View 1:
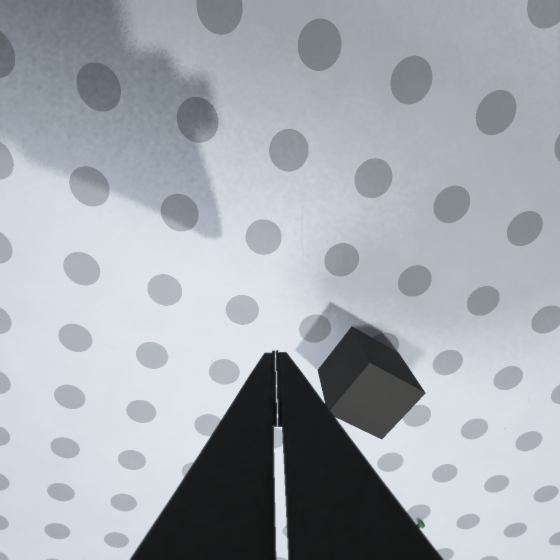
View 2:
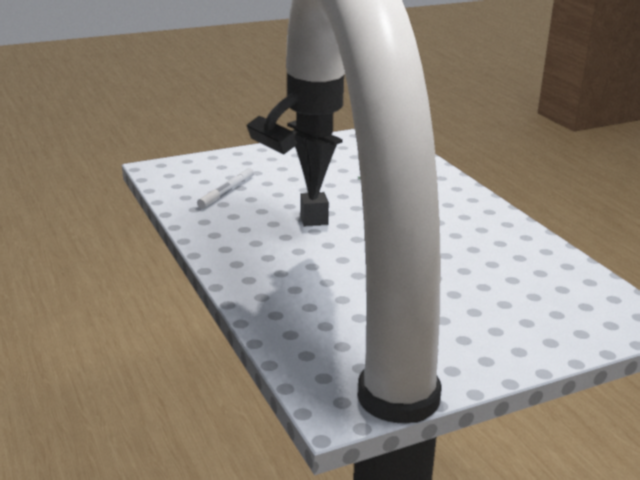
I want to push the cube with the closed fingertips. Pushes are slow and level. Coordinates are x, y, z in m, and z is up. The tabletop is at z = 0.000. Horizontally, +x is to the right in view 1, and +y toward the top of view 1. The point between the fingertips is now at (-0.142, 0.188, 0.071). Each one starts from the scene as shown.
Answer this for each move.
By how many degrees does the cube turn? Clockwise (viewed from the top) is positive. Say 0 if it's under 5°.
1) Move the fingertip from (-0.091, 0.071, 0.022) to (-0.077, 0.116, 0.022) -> -14
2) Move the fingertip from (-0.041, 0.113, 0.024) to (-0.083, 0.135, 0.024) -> 0
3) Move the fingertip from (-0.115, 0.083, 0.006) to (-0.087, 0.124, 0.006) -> -32
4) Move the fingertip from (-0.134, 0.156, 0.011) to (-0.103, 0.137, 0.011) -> -17
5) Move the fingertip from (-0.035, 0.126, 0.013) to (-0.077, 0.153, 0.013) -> -50
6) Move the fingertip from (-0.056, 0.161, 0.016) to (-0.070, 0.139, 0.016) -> 20
